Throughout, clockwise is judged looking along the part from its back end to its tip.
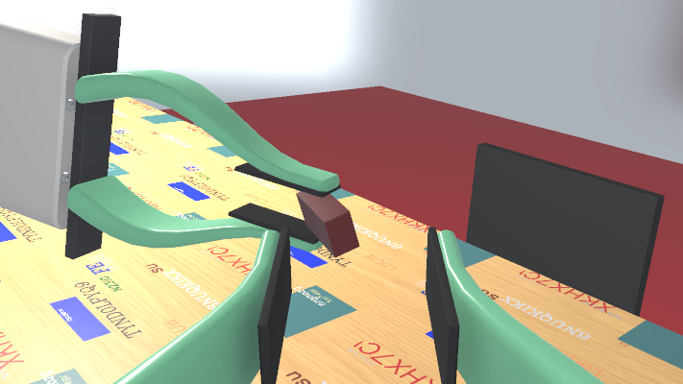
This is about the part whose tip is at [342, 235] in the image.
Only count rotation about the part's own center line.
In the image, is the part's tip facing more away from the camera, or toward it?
Toward
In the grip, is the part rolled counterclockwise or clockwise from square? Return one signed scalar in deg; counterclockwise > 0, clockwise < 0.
-26
